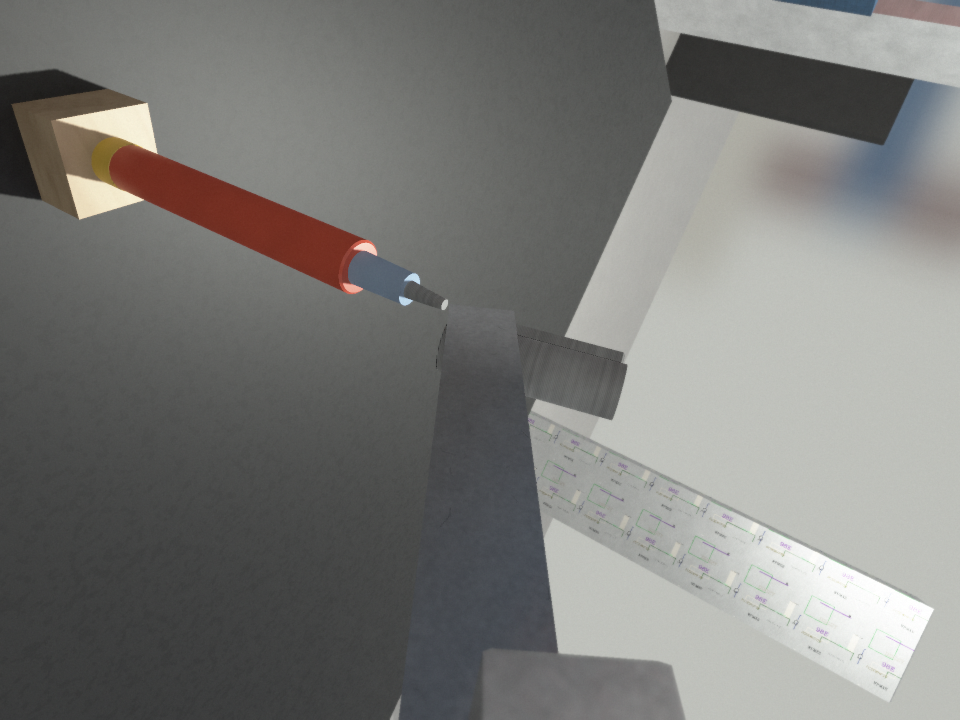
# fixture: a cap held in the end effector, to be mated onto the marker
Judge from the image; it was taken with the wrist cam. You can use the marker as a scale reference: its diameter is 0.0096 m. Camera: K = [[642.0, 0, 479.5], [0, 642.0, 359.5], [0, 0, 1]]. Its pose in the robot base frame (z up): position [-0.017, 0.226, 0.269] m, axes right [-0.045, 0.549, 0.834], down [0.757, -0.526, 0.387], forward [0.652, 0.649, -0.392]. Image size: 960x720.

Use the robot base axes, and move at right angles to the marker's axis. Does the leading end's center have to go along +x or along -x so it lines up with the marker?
-x
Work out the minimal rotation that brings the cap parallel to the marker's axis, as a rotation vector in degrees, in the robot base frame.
[16, -3, 0]
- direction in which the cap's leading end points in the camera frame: [-0.95, -0.26, 0.16]
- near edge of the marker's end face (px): [442, 303]
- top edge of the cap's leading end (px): [452, 317]
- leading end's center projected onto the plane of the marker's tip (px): [429, 337]
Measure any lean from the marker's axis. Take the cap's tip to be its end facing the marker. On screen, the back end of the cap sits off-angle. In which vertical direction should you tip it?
Down
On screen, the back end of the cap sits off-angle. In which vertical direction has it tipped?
Up
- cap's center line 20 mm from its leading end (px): [523, 366]
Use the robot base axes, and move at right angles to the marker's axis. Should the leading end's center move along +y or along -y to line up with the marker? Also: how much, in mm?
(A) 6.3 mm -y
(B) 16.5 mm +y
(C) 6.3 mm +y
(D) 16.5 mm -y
C
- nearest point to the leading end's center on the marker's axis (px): [460, 311]
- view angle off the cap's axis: 77.4°
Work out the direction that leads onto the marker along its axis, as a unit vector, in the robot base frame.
[0.00, 0.00, -1.00]
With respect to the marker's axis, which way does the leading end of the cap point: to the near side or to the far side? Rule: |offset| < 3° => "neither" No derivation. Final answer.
near side
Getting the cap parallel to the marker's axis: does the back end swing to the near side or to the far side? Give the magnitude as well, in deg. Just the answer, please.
14.0° to the near side
